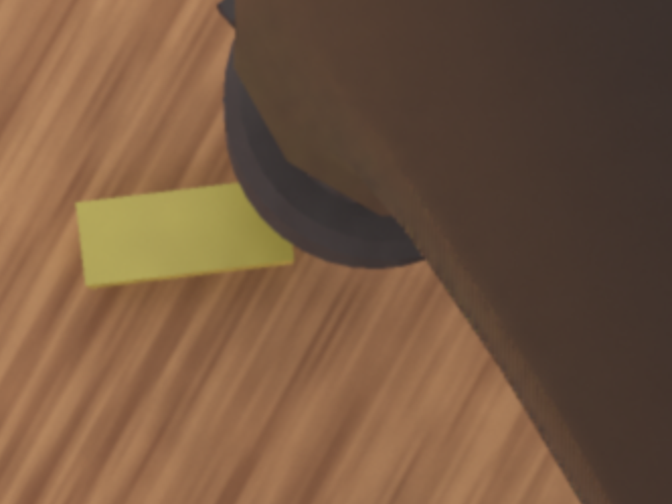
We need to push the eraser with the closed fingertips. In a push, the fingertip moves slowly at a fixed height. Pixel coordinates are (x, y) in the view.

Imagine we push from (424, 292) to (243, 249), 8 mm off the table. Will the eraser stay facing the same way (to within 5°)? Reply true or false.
true
